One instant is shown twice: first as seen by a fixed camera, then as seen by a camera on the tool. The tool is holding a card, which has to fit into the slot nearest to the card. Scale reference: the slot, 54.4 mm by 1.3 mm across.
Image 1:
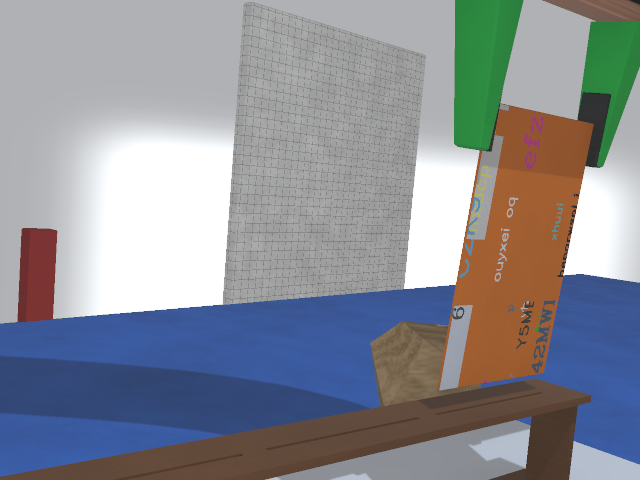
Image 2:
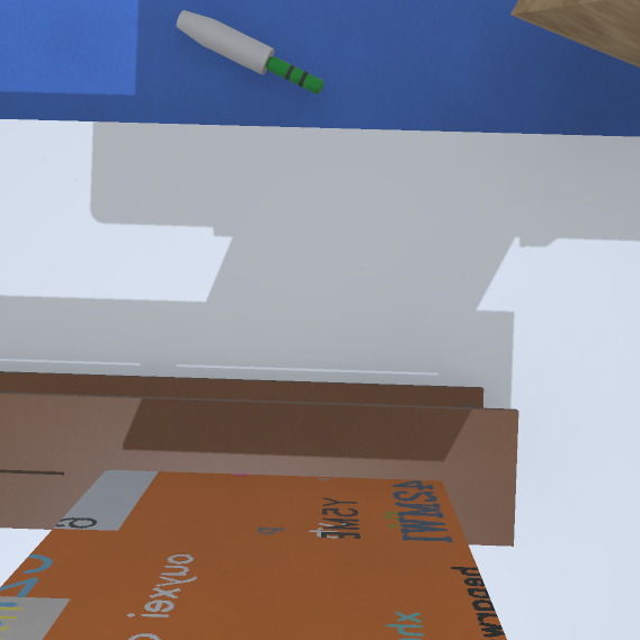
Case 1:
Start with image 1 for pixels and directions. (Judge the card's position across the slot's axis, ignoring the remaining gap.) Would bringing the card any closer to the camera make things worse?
No
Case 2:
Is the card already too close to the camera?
No
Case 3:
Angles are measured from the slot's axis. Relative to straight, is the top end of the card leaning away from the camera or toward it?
It leans 3 degrees toward the camera.
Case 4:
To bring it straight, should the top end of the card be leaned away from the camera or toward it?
Lean it 3 degrees away from the camera.
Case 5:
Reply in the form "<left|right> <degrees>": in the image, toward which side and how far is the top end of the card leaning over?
right 4
